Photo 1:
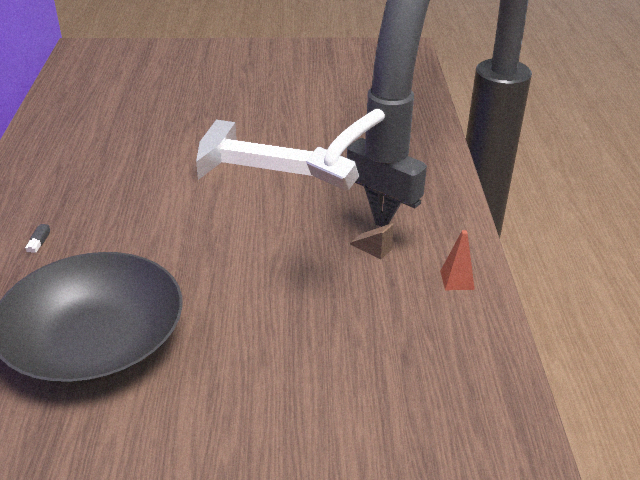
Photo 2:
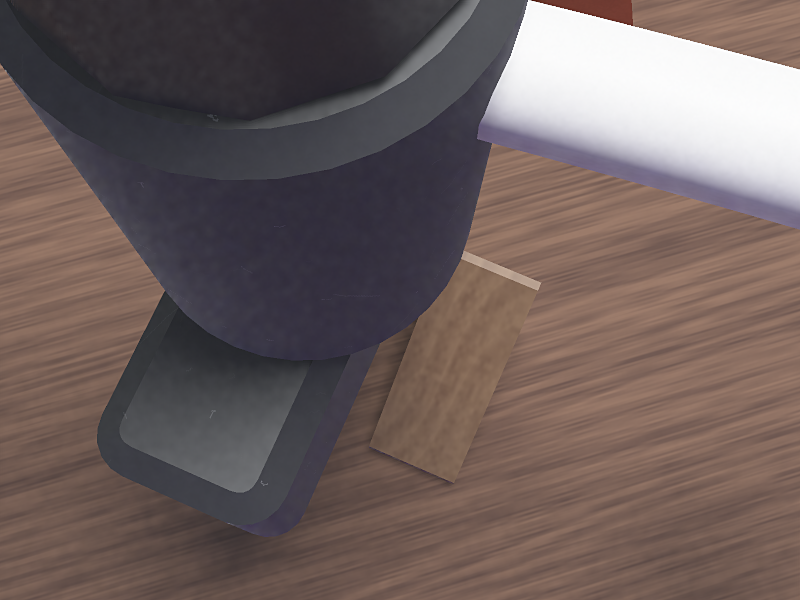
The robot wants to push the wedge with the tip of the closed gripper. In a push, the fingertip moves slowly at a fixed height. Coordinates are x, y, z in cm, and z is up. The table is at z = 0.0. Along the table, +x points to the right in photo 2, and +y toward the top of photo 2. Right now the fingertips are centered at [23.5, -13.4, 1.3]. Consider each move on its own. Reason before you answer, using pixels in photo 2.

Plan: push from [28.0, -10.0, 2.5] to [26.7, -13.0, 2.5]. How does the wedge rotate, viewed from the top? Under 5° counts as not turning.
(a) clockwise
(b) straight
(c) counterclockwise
Center of mass: [458, 350]
Path: [523, 198] to [471, 321]
The line of the push goes through the center of mass.
That leaves almost no lever to turn it.
Answer: b

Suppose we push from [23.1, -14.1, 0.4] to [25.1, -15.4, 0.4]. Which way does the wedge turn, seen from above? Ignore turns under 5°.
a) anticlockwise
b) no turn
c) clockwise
Center of mass: [458, 350]
Path: [319, 380] to [400, 436]
Looking along the push, its line passes 2.4 cm right of the center of mass.
Pushing on the right turns it counterclockwise.
Answer: a
